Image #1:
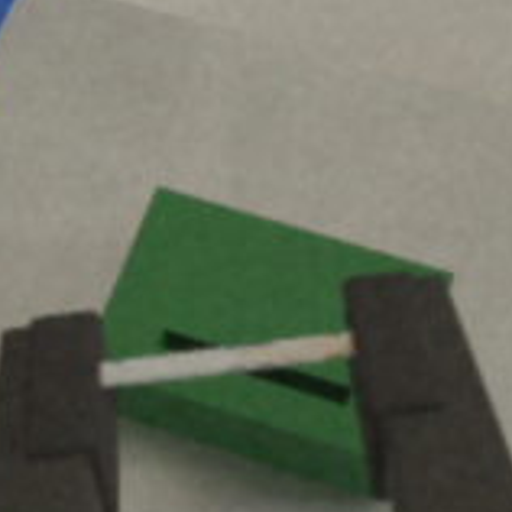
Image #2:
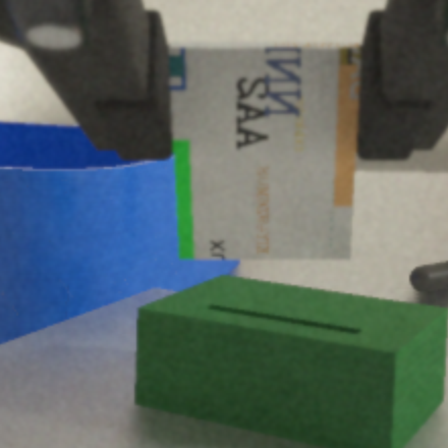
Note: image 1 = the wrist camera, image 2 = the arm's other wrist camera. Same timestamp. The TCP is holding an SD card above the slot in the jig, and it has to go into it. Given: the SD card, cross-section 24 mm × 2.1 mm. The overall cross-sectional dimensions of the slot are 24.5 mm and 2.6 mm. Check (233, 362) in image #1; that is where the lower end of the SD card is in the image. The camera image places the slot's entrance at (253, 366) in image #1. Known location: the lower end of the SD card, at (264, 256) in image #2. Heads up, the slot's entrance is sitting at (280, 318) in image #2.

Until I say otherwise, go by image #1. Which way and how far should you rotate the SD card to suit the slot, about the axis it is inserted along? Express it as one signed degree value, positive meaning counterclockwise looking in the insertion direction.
-26.1°

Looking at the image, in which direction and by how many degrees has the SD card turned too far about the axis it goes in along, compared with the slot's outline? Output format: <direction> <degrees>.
counterclockwise 26.1

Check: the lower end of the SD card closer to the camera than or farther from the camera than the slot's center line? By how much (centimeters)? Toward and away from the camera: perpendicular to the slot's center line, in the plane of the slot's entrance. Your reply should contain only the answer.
0.4 cm closer

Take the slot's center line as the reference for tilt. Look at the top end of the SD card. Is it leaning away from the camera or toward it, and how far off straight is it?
Toward the camera, 22.9 degrees

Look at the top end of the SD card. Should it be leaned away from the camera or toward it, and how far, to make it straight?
Away from the camera, 22.9 degrees

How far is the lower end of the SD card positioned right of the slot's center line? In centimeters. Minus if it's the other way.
-0.2

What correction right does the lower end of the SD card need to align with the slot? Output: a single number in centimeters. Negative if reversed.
0.2
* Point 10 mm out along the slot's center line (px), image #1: (252, 332)
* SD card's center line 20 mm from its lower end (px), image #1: (229, 360)
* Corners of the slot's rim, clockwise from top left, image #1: (163, 328), (352, 387), (346, 406), (156, 346)
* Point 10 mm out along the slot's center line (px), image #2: (282, 250)
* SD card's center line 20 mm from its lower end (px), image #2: (264, 129)
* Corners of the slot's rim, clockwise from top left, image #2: (201, 308), (210, 304), (363, 329), (356, 334)
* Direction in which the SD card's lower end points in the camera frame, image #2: [0.00, 0.89, 0.45]
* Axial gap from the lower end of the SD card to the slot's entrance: 1.0 cm
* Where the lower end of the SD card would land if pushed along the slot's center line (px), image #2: (262, 324)
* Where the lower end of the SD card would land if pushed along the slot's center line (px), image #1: (235, 394)

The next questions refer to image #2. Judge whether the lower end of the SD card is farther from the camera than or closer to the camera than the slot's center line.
Closer

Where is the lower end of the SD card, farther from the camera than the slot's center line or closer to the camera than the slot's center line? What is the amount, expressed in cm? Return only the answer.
0.3 cm closer
